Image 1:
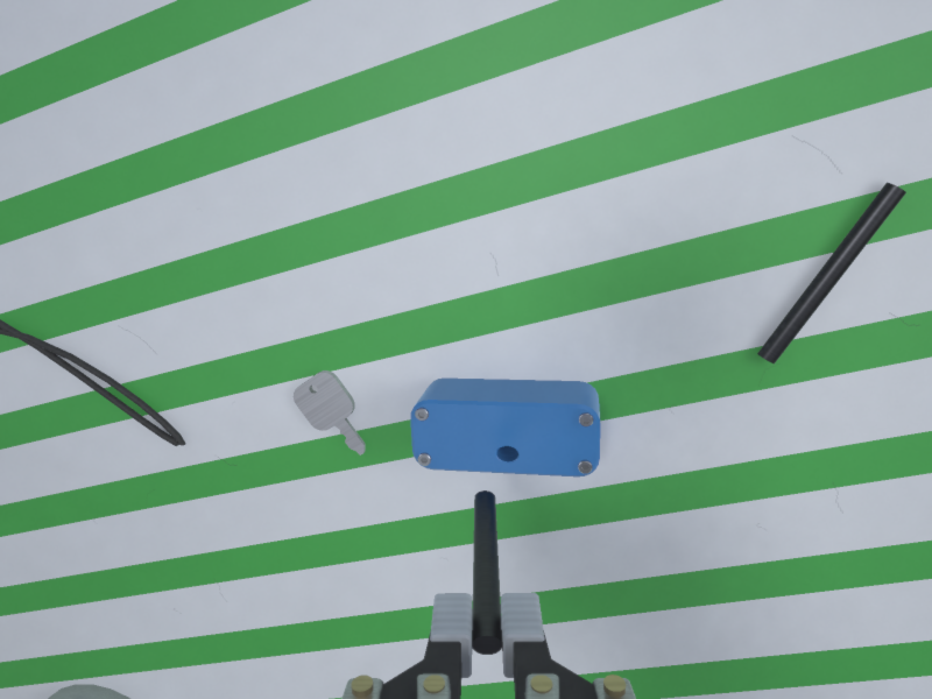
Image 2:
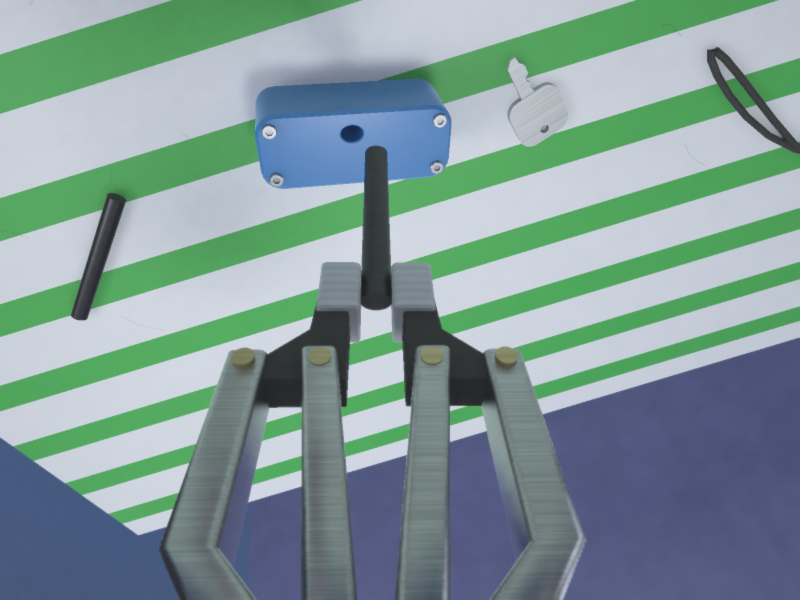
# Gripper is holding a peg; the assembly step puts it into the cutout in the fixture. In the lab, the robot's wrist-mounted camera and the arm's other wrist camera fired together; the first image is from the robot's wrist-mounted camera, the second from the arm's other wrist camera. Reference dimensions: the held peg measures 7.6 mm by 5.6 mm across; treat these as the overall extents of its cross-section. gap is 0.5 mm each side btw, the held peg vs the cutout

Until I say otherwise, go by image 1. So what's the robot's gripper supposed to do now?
Swing the peg's tail end 8° left and 3° away from the camera, pivoting on its tip. Shift the peg 3.6 mm right and 6.1 mm towards the camera. Then guide it straight in.
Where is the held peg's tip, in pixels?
[484, 497]
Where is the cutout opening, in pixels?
[507, 454]
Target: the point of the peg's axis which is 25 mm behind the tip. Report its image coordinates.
[485, 535]
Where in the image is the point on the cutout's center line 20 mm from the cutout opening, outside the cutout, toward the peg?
[501, 477]
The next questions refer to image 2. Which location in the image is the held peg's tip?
[376, 153]
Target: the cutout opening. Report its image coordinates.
[352, 134]
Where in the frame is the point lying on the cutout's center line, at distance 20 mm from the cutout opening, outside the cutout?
[359, 158]
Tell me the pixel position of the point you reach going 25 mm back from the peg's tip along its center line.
[376, 191]
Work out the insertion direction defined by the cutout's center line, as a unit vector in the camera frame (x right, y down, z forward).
[-0.19, -0.66, 0.73]
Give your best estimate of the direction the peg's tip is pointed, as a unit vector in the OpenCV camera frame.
[-0.03, -0.67, 0.74]
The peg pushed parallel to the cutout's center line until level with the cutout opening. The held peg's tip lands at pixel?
[365, 120]
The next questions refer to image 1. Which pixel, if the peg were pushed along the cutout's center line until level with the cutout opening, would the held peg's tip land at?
[494, 465]
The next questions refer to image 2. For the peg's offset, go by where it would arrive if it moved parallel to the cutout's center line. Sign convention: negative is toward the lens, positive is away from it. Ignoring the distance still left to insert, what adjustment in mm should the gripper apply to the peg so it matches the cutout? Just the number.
3.5
